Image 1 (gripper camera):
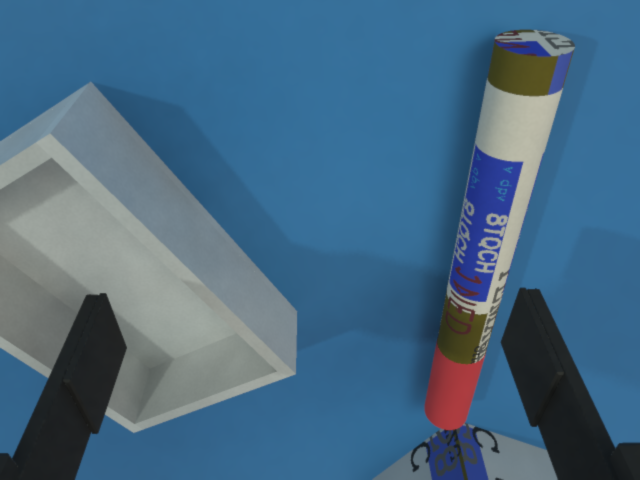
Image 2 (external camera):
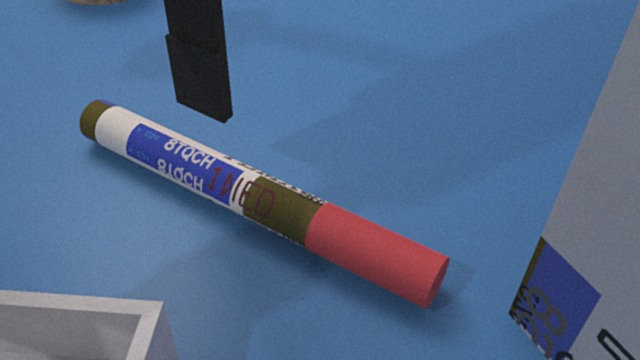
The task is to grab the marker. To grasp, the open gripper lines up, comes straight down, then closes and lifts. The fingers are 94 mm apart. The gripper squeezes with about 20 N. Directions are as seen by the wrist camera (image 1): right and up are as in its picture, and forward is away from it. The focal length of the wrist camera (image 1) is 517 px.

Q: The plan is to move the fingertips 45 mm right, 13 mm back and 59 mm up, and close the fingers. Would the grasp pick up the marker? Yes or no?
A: Yes
